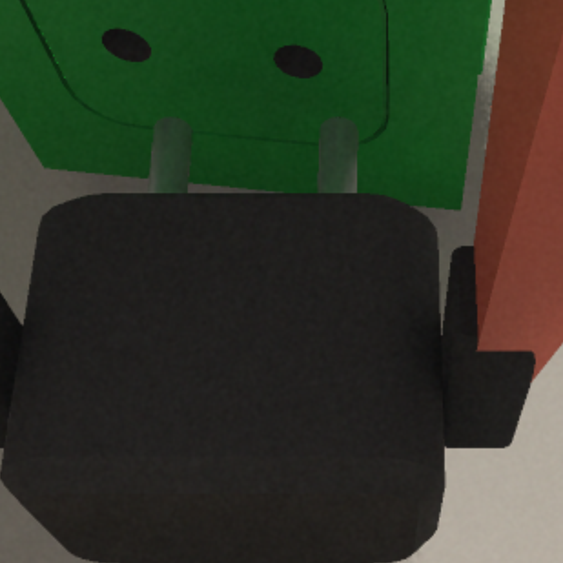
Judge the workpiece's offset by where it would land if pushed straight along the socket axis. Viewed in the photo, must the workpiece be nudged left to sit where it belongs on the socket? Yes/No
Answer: Yes
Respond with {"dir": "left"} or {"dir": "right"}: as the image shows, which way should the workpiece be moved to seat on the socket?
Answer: {"dir": "left"}
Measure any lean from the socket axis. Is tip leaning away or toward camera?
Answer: away
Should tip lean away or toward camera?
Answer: toward
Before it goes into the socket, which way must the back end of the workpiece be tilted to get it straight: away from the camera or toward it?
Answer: The back end must be tilted 9° away from the camera.
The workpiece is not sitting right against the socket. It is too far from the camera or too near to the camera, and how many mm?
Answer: Too far from the camera, by 6.0 mm.
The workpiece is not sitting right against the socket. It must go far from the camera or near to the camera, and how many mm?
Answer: Near to the camera, by 6.0 mm.
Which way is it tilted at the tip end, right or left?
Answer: left
